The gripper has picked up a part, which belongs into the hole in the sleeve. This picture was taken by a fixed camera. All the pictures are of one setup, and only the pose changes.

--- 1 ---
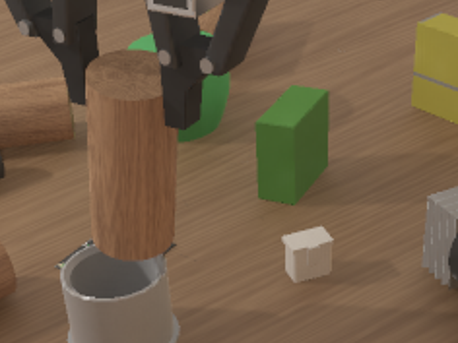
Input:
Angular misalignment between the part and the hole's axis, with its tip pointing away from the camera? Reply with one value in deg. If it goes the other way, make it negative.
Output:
8
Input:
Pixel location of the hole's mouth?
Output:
[113, 268]
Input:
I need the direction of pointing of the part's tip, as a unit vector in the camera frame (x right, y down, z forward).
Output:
[-0.02, 0.65, 0.76]
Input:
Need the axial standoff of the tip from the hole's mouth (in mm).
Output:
8.6 mm

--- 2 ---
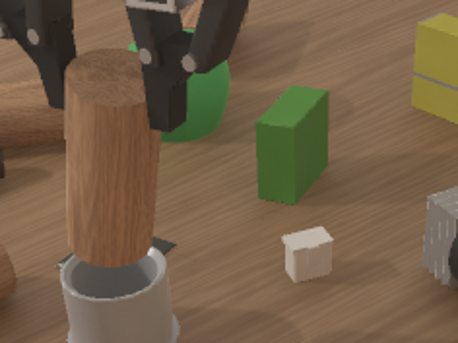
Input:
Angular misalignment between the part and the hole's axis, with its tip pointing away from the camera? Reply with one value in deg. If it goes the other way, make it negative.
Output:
11
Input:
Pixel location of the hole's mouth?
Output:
[113, 268]
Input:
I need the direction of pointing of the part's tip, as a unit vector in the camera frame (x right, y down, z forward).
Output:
[-0.06, 0.61, 0.79]
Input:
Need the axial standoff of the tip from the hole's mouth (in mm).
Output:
16.0 mm

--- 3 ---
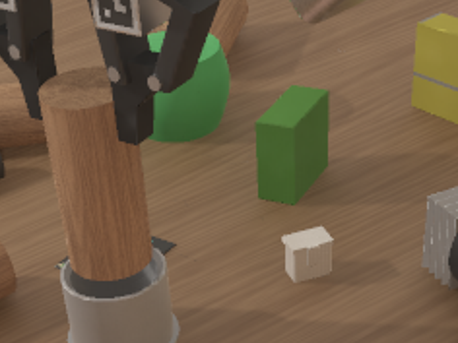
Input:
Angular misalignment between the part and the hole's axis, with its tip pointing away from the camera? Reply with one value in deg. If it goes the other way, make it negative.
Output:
0
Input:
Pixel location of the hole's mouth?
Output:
[113, 268]
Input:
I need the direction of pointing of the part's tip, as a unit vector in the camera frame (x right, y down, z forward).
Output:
[0.10, 0.73, 0.67]
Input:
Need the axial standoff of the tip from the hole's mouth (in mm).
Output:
5.2 mm

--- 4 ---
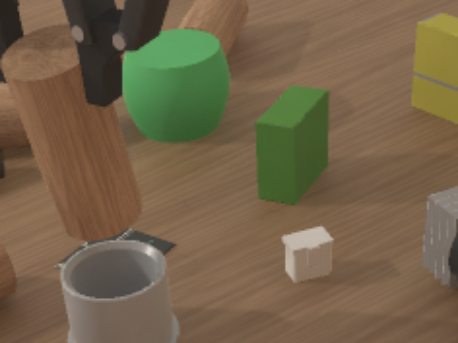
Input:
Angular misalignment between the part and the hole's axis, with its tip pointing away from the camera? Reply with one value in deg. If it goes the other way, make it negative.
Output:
7
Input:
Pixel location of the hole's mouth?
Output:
[113, 268]
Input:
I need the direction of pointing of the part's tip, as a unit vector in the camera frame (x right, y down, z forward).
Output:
[0.22, 0.62, 0.76]
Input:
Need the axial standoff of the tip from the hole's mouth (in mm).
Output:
19.6 mm

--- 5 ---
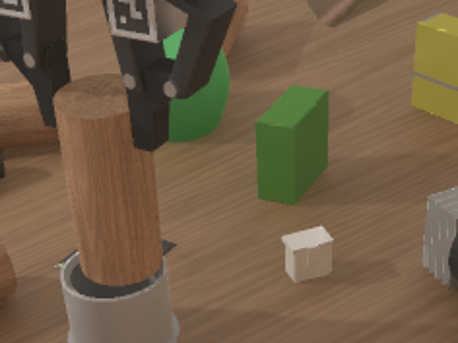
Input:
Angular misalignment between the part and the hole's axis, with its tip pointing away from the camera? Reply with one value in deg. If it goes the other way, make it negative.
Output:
2
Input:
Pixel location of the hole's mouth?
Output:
[113, 268]
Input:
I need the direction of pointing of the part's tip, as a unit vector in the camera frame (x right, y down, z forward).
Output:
[0.08, 0.71, 0.70]
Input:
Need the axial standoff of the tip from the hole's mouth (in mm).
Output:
2.7 mm

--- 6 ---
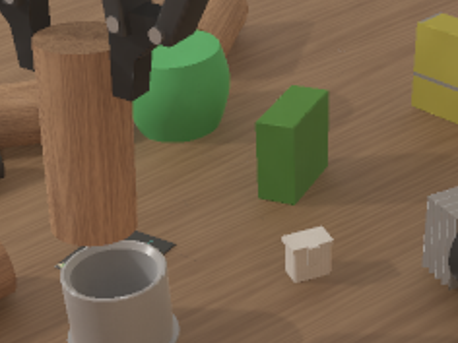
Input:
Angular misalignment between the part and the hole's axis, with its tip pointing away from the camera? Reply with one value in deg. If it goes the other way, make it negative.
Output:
-3
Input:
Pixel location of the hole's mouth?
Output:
[113, 268]
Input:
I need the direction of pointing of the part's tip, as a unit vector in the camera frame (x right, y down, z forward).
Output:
[0.02, 0.77, 0.63]
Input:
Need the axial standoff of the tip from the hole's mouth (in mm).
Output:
22.1 mm

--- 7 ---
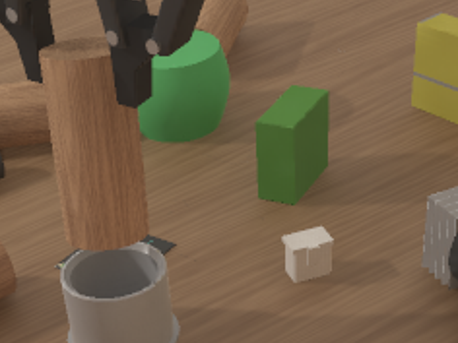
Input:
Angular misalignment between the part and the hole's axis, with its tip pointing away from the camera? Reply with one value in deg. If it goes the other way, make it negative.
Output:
-9
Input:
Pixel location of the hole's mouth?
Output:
[113, 268]
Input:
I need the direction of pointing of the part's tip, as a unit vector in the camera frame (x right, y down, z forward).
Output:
[0.09, 0.84, 0.54]
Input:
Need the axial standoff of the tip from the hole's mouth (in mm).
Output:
13.3 mm

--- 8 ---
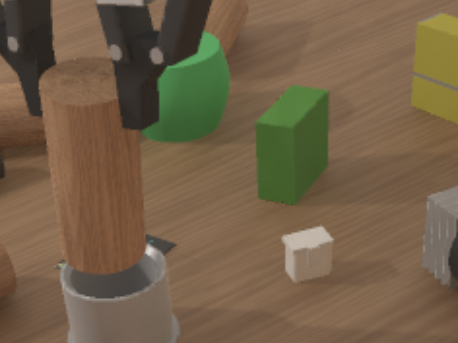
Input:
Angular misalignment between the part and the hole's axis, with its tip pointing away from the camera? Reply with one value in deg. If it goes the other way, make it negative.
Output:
5
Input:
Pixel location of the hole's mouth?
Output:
[113, 268]
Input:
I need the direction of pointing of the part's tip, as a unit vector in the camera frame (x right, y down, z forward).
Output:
[0.04, 0.68, 0.73]
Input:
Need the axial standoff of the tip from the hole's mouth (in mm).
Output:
10.9 mm
